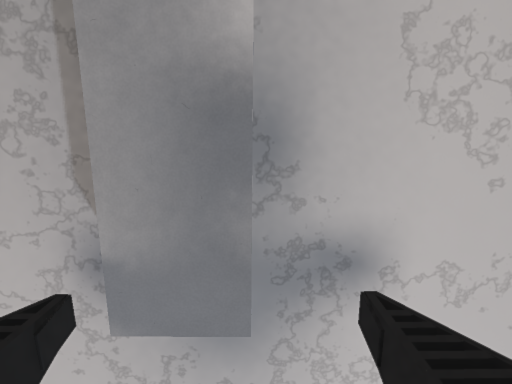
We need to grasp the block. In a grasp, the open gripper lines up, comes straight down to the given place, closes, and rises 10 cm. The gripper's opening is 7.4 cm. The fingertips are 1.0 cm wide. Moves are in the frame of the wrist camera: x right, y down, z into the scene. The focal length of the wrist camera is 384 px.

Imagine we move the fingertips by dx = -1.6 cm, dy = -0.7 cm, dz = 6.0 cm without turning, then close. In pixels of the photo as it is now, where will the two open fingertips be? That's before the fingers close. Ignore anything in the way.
[103, 249] and [281, 247]

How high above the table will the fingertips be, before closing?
1.0 cm

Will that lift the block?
Yes.

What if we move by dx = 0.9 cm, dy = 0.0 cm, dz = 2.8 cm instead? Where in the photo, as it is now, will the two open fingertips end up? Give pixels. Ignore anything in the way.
[141, 284] and [363, 282]

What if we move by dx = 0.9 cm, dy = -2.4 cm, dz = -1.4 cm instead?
[87, 222] and [417, 219]

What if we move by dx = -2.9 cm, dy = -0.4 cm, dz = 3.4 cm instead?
[38, 267] and [250, 265]
